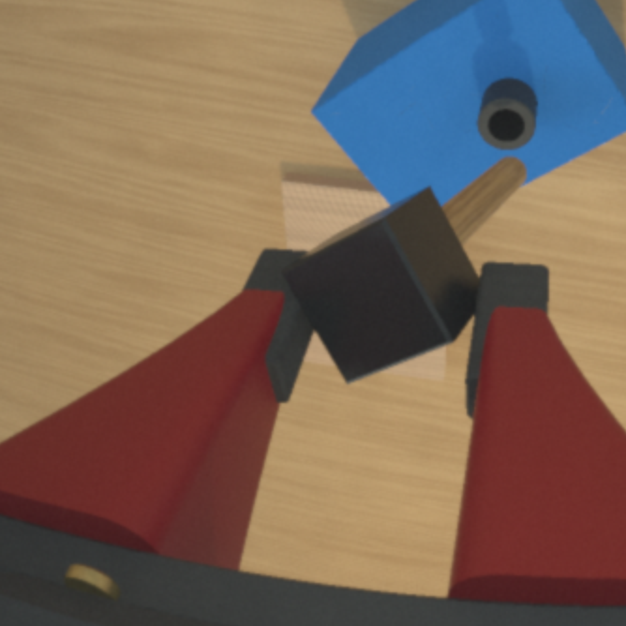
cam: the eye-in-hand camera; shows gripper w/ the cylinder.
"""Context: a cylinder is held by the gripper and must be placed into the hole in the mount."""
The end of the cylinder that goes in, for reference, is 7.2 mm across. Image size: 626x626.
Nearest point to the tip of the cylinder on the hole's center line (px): (502, 153)
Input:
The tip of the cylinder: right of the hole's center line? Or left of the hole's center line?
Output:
Right
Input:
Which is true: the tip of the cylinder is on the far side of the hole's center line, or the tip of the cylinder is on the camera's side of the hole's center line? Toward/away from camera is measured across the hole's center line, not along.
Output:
Far side
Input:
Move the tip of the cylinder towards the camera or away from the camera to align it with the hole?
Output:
Towards
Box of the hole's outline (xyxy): [487, 109, 524, 141]
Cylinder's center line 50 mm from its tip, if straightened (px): (492, 332)
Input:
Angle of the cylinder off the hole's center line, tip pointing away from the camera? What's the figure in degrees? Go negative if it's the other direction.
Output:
17.0
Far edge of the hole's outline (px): (504, 141)
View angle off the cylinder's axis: 18.8°
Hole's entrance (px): (506, 125)
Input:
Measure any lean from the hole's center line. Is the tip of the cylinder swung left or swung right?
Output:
It's swung right.
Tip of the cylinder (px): (511, 172)
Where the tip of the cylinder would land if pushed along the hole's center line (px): (514, 143)
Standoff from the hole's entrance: 12.7 mm
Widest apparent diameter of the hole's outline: 37 px
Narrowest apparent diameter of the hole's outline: 33 px
